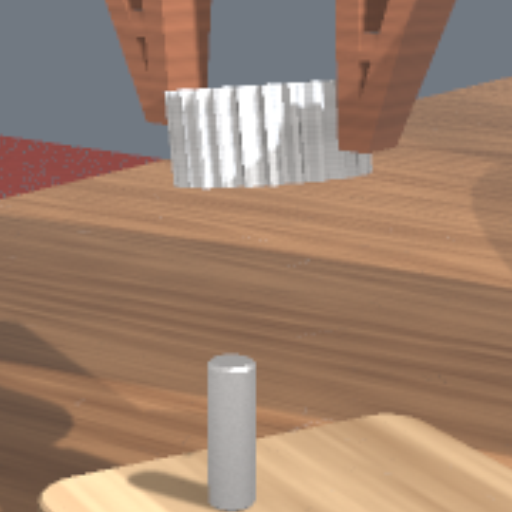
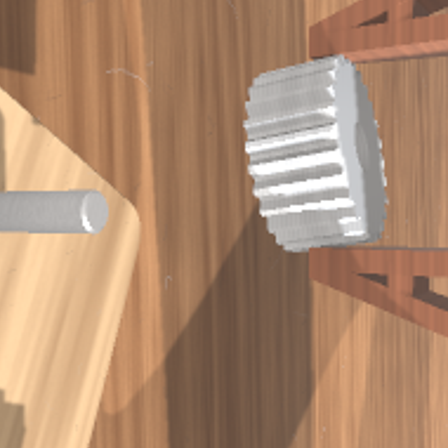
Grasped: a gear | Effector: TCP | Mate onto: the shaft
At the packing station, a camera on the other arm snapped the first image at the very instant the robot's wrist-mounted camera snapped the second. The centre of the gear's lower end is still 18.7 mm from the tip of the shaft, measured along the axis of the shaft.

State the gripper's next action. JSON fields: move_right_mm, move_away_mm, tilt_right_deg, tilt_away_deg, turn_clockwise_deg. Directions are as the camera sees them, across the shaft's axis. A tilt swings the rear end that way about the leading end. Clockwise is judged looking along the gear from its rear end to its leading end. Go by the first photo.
{"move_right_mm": -5.3, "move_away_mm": -20.0, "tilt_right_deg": 5, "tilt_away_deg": -7, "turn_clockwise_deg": 0}
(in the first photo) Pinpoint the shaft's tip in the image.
(231,360)
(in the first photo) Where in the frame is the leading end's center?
(273,178)
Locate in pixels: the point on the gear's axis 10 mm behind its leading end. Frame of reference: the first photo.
(267,99)
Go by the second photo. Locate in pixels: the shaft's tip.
(97,212)
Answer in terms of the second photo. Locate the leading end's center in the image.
(280,162)
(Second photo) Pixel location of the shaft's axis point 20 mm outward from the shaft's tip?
(229,211)
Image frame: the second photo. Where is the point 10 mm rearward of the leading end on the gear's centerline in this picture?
(348,150)
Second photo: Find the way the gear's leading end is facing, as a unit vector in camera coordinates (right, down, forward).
[-0.86, 0.15, 0.48]
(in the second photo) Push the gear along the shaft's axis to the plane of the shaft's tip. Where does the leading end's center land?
(169,166)
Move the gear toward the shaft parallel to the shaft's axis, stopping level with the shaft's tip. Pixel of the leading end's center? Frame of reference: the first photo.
(272,314)
